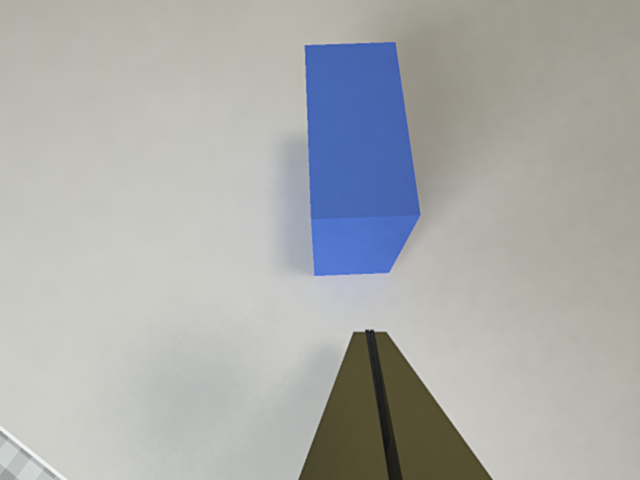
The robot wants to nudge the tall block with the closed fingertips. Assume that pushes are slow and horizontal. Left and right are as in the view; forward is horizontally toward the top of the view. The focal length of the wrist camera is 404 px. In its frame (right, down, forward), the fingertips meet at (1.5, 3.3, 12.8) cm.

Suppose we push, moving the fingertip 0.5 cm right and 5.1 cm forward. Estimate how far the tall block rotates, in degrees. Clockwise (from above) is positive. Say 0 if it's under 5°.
-7

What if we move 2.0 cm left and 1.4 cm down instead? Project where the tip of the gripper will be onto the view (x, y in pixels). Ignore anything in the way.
(305, 350)

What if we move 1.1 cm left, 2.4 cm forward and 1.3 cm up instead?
(334, 260)

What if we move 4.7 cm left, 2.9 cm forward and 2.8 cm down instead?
(243, 281)
